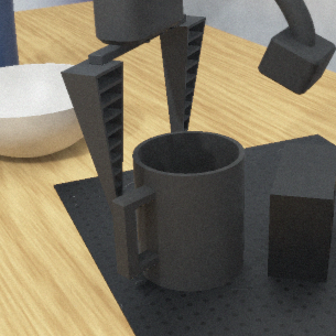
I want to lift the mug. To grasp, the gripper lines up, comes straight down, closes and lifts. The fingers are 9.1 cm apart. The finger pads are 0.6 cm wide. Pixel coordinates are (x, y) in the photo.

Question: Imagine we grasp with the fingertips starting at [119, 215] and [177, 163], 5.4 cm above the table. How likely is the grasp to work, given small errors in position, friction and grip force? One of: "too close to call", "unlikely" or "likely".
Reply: unlikely
